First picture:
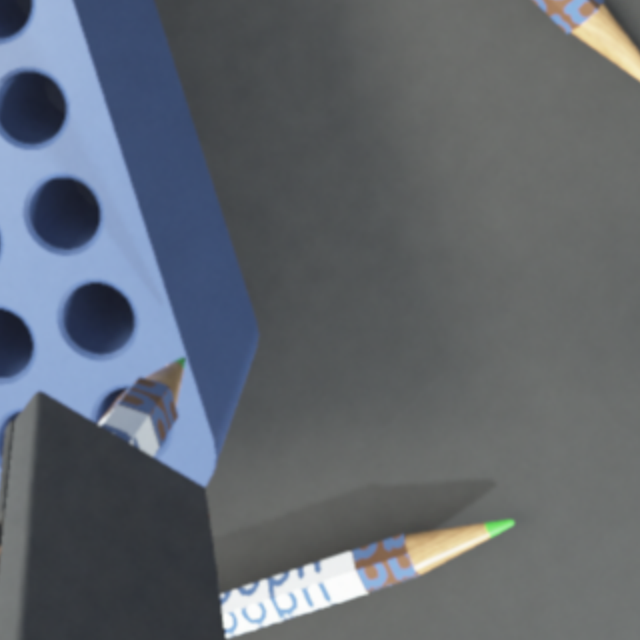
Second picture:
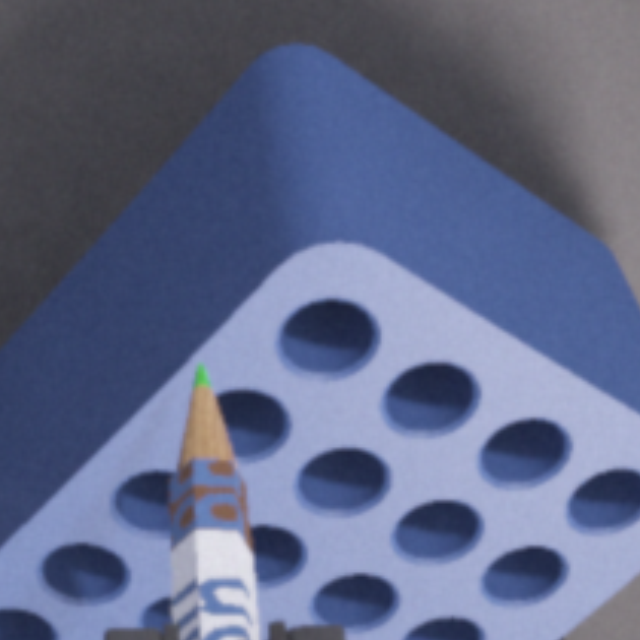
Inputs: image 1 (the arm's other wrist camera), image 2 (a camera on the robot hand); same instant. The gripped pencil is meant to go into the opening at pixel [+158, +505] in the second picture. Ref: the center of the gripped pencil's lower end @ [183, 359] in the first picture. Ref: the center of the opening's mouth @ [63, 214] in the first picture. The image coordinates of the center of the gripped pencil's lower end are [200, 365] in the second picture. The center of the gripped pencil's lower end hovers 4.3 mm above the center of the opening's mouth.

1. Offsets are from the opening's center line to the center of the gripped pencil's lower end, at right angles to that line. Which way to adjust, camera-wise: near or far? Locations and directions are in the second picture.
Far.

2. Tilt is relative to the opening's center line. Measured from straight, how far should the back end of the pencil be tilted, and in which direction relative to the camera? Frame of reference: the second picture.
4°, toward the camera

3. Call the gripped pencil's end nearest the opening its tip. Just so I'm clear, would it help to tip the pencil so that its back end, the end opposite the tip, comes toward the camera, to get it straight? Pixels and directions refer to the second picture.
Yes

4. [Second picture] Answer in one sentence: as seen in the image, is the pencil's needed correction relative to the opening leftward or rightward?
Its needed correction is leftward.

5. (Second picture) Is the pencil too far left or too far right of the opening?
right

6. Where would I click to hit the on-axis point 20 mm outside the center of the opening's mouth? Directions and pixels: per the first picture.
[23, 250]

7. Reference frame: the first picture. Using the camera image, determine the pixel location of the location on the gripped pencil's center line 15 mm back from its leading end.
[156, 396]

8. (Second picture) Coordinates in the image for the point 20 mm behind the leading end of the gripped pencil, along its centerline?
[208, 491]

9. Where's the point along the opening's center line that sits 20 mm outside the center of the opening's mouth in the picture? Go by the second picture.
[159, 620]

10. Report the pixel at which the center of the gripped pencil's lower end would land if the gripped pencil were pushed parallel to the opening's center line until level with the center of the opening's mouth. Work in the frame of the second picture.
[199, 343]

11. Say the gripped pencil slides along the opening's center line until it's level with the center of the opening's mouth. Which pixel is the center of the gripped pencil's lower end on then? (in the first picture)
[188, 348]

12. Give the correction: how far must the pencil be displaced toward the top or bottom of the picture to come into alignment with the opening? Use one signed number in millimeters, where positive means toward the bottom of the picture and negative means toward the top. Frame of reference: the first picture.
-18.6 mm
